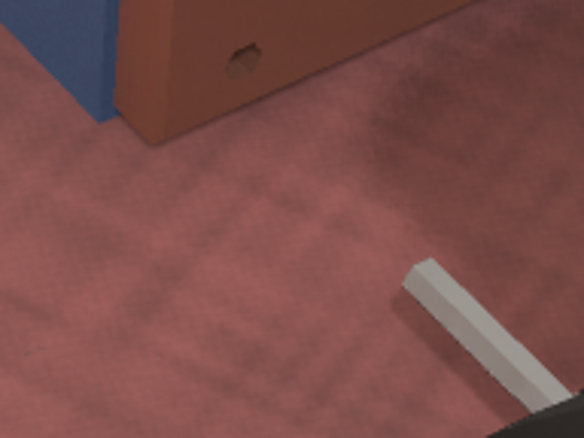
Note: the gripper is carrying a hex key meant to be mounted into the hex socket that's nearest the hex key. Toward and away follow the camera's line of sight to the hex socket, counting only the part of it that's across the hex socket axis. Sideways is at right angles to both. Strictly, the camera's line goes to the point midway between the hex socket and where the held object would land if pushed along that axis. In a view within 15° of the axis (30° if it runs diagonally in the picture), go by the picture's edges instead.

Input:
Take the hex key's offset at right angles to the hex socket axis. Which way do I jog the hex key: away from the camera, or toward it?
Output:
away
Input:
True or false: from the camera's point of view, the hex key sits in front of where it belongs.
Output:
True
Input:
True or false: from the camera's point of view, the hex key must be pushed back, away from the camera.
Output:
True
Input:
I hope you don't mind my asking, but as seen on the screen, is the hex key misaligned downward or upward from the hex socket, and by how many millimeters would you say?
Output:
Downward, 3 mm
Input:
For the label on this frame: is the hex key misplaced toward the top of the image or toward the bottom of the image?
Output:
Bottom
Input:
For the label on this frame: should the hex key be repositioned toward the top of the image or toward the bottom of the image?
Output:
Top
